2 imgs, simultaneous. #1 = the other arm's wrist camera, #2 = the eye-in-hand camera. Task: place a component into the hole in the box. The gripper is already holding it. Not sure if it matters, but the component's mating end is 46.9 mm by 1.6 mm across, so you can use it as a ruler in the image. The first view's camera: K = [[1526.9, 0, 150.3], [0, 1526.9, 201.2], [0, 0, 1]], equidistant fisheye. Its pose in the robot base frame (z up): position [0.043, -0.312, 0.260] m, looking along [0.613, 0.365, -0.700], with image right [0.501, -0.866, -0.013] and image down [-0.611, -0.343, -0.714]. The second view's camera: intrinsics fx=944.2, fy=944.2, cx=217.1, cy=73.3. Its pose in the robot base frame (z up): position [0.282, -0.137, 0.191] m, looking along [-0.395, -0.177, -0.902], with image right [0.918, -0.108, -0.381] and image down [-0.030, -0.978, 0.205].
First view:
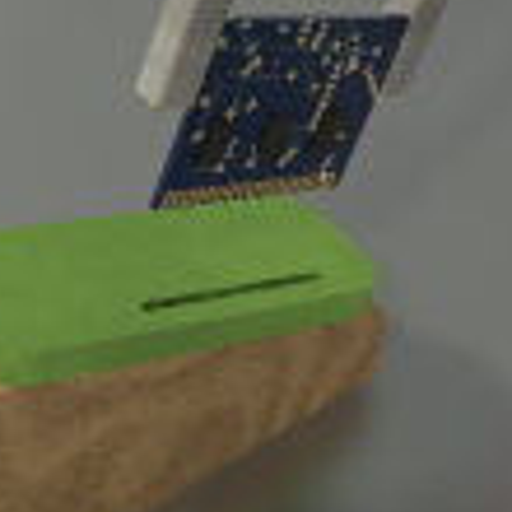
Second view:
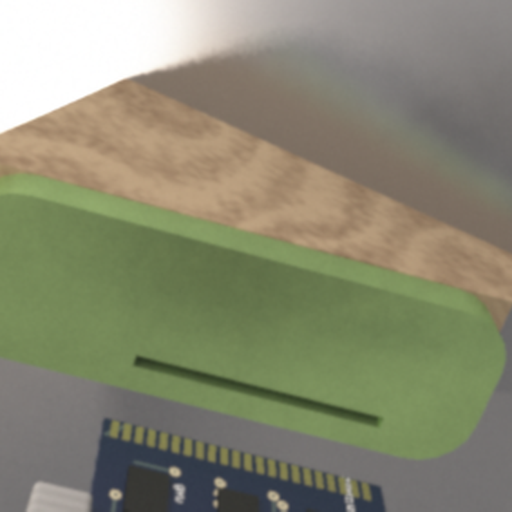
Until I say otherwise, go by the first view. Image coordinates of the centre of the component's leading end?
(248, 196)
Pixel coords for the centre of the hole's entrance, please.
(237, 290)
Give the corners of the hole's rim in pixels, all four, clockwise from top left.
(138, 303), (318, 271), (325, 278), (145, 311)
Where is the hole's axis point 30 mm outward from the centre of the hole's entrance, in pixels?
(293, 160)
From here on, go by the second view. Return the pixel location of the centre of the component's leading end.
(242, 455)
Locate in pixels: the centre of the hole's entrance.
(259, 392)
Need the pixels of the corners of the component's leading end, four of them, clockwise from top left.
(106, 417), (378, 484), (375, 492), (104, 424)
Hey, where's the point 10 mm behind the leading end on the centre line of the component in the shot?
(244, 502)
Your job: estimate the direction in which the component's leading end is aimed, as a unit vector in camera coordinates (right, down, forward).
[0.01, -0.34, 0.94]
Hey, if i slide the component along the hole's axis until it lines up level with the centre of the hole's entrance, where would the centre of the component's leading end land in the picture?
(240, 374)
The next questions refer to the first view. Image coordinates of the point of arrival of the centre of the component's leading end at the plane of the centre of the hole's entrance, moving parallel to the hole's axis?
(210, 284)
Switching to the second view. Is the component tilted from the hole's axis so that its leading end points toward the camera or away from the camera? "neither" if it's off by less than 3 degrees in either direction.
neither
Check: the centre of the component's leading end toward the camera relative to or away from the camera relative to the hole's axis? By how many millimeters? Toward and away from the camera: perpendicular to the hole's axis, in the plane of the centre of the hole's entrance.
Toward, 4.1 mm
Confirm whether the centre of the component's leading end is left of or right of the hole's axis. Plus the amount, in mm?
Left, 3.4 mm
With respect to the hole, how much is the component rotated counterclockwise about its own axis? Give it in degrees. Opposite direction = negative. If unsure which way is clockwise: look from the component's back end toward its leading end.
0
